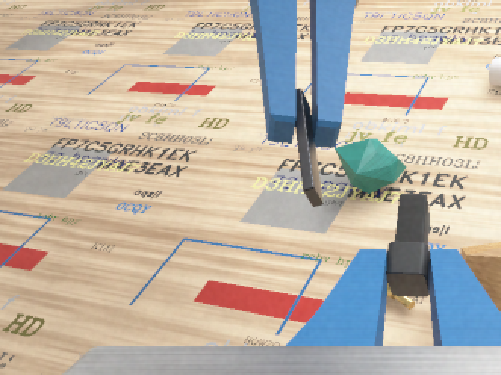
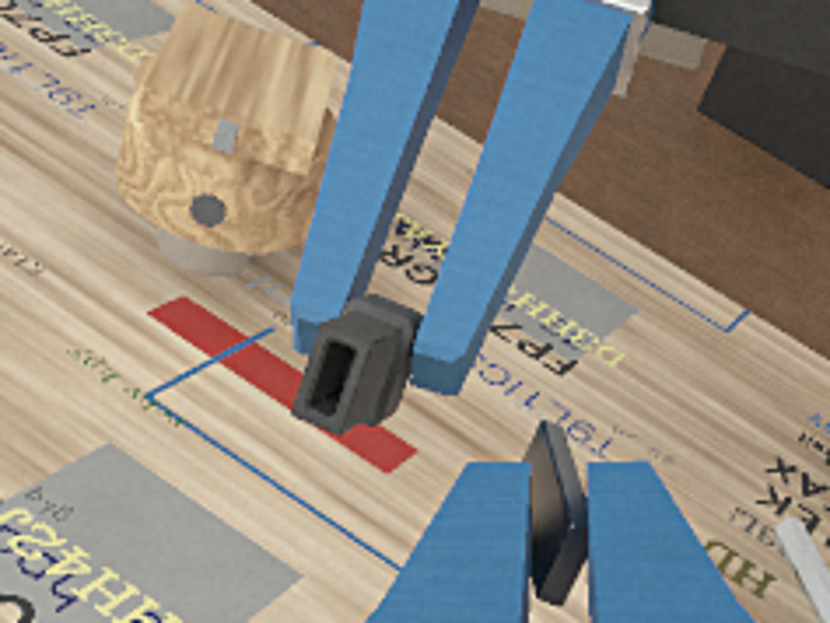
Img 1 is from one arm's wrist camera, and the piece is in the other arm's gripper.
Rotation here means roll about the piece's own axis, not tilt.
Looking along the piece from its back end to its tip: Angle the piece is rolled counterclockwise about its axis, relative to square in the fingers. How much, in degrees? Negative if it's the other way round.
-26
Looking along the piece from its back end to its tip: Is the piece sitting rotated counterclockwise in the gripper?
no
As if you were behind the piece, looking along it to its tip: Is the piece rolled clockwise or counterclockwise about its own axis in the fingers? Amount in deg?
26° clockwise
